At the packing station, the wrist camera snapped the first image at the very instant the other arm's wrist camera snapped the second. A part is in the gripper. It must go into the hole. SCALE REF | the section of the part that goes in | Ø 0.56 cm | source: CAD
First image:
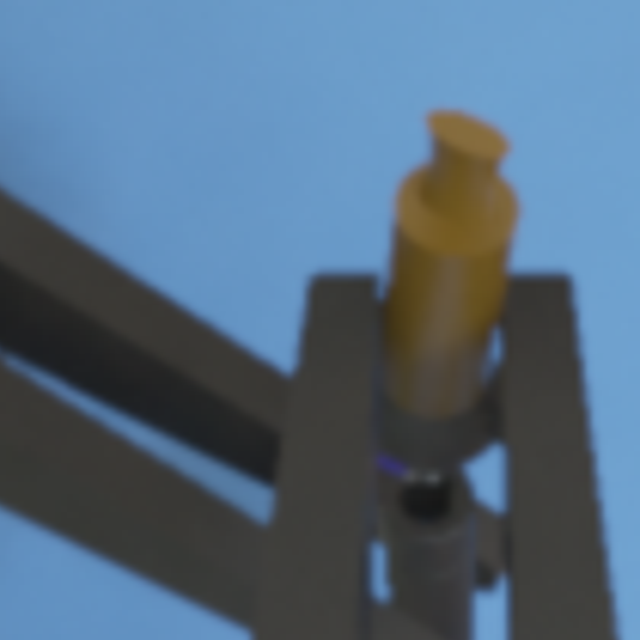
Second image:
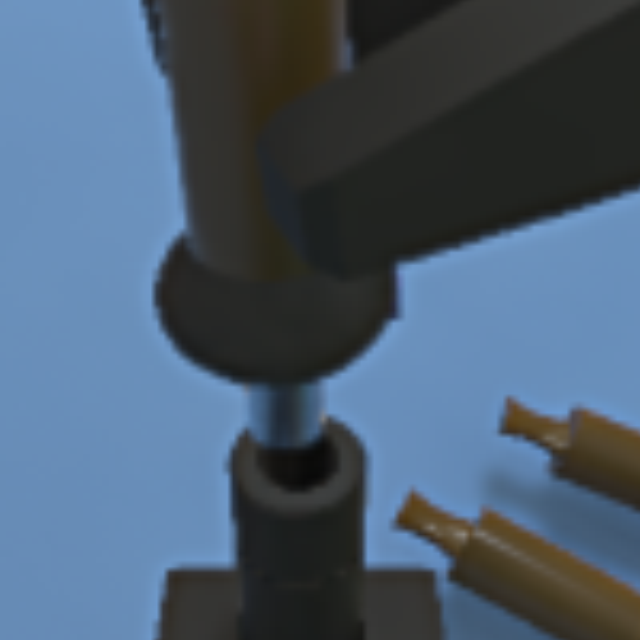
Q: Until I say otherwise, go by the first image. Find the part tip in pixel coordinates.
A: x=419, y=459

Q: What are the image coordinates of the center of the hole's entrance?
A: x=427, y=495

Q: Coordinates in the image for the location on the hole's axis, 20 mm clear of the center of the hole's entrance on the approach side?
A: x=423, y=396

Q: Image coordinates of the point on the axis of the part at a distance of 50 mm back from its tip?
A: x=464, y=154

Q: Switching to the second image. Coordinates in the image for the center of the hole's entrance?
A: x=297, y=459

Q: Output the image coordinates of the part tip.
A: x=286, y=423

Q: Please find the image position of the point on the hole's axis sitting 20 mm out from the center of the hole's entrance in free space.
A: x=294, y=266

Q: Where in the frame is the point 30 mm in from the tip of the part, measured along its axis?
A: x=256, y=62

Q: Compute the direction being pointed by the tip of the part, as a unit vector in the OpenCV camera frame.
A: [0.04, 0.71, 0.70]

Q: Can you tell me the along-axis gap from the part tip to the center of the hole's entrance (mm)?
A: 5.5 mm

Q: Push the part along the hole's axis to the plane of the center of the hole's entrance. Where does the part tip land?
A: x=287, y=471

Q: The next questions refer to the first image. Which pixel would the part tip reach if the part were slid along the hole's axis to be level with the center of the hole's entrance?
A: x=420, y=485

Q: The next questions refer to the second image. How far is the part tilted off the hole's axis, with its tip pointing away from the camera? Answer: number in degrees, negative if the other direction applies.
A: -5

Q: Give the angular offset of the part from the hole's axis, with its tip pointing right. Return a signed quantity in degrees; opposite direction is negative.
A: 2

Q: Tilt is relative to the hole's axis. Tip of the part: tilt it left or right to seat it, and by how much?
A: Left by 2°

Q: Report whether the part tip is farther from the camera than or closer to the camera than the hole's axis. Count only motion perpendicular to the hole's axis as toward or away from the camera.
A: closer

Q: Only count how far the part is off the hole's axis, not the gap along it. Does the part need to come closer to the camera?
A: No.

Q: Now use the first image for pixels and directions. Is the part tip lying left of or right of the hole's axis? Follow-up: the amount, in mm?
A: left, 0.7 mm

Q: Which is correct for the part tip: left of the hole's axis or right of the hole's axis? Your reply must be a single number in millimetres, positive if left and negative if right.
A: 0.7

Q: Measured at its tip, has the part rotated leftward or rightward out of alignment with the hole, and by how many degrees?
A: Leftward, 5°

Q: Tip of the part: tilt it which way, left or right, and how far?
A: 5° to the right
